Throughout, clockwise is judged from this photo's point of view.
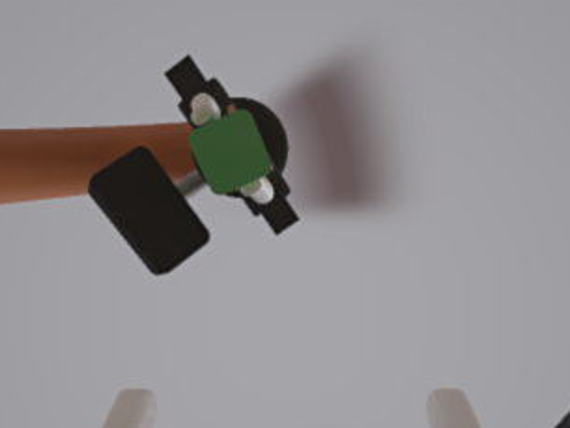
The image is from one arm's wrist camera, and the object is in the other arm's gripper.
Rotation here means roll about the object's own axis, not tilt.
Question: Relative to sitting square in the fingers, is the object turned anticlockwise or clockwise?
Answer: Clockwise

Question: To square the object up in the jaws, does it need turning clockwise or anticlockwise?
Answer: Anticlockwise
